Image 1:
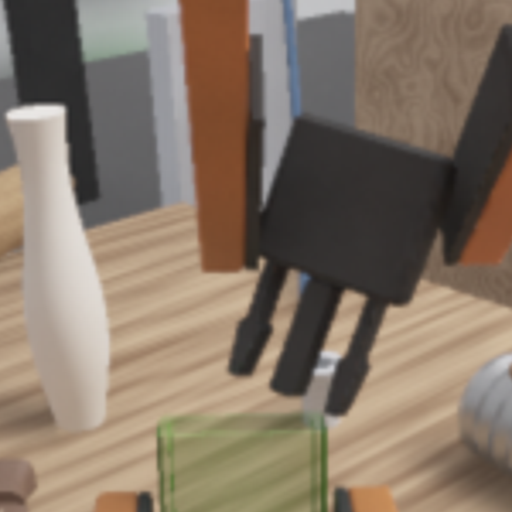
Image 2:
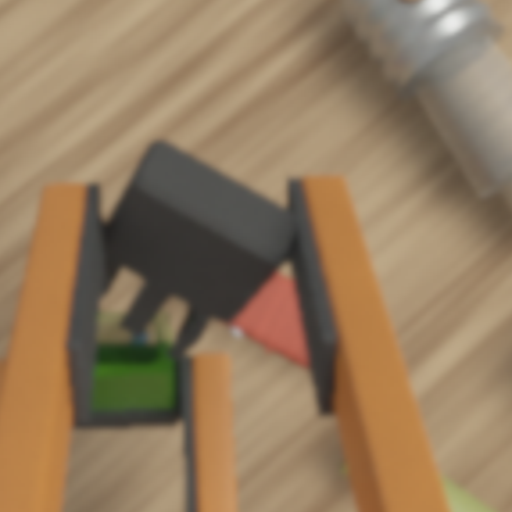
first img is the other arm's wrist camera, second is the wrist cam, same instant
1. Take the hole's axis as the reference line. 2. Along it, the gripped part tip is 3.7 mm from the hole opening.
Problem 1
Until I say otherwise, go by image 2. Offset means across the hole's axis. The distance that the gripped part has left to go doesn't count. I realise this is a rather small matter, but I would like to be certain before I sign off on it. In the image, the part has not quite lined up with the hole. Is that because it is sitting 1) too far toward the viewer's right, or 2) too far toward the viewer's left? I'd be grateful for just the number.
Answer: 1

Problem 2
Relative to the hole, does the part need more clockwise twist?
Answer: No.

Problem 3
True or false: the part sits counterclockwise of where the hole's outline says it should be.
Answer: False.

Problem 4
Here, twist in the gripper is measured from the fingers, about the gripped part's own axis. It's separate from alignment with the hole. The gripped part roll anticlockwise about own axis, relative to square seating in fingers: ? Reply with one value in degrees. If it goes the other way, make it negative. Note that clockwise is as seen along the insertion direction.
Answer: -24

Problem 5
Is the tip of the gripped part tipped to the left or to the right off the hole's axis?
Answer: Left

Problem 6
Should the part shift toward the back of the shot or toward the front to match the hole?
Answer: Toward the front
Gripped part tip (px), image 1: [286, 393]
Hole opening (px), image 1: [241, 423]
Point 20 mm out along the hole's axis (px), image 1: [238, 290]
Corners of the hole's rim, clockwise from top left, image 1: [170, 418], [311, 414], [315, 429], [168, 433]
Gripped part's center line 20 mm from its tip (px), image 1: [332, 267]
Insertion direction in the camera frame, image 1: [0.03, 0.95, 0.31]
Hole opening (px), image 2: [95, 343]
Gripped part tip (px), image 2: [136, 317]
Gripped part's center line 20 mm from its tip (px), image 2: [175, 261]
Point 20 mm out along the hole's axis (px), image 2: [84, 297]
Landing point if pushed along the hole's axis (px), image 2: [137, 325]
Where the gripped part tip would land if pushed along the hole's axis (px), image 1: [286, 417]
